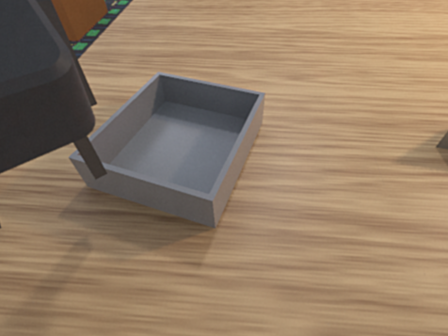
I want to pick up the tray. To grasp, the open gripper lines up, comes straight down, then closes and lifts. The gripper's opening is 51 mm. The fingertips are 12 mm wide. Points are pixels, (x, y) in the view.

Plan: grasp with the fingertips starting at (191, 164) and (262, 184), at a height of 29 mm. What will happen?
It's held firmly, and lifts cleanly.
